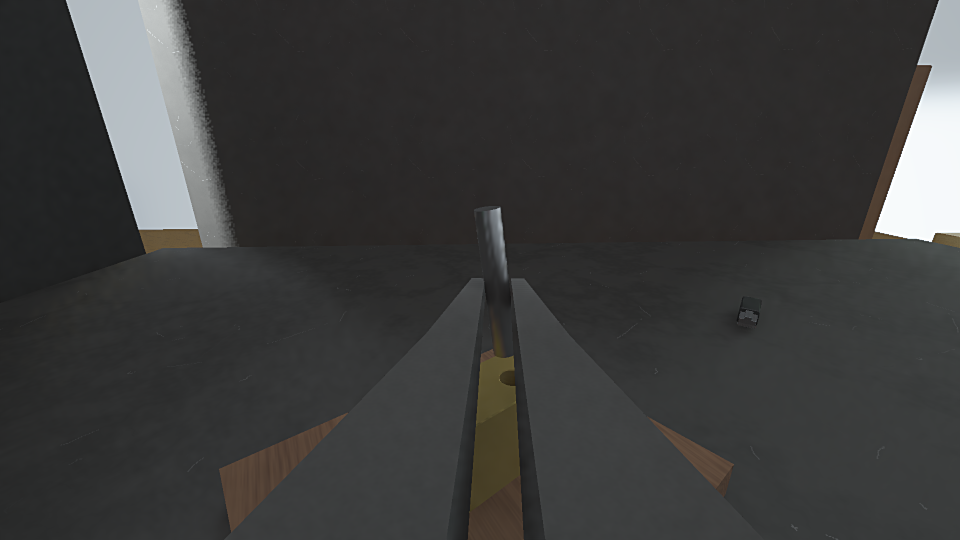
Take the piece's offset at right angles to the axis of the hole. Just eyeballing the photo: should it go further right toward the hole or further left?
It should go further right.

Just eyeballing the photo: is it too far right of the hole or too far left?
It's too far left.

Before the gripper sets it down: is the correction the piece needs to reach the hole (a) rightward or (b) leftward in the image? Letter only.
a

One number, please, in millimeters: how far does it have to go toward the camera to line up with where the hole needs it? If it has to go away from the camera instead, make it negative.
-4.5 mm

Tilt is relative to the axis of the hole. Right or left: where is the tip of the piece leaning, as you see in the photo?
right

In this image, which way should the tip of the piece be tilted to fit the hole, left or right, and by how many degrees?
Left, 7 degrees

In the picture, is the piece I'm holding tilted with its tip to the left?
No
